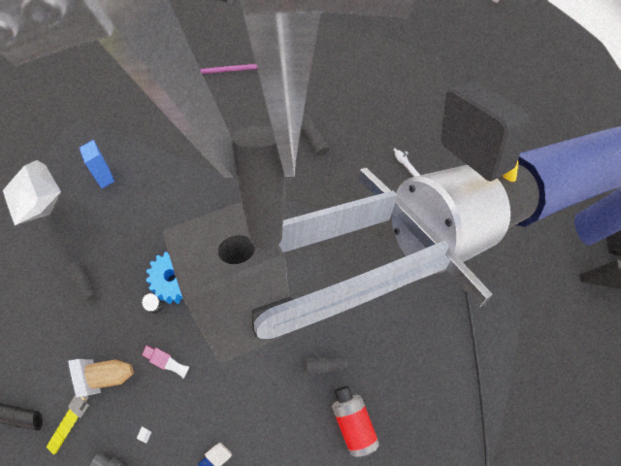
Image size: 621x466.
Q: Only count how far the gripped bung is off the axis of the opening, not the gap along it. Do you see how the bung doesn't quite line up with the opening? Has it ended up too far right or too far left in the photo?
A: It's ended up too far right.
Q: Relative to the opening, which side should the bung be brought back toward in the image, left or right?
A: Left
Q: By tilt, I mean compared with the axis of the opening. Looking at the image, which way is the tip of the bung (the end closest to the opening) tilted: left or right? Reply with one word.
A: left
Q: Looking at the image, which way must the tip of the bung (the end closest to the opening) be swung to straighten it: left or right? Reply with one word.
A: right
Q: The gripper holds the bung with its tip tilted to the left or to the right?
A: The tip is tilted to the left.
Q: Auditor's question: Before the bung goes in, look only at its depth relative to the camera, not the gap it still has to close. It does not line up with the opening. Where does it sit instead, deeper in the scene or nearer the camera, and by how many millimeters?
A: Nearer the camera, 7.3 mm
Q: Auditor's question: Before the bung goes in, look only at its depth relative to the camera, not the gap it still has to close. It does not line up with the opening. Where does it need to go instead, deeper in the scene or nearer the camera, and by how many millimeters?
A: Deeper in the scene, 7.3 mm
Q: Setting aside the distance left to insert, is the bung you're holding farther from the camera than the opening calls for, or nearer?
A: Nearer
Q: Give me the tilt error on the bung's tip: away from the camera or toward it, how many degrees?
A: Toward the camera, 6.3°
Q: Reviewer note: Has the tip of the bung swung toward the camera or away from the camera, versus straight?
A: The tip has swung 6.3° toward the camera.
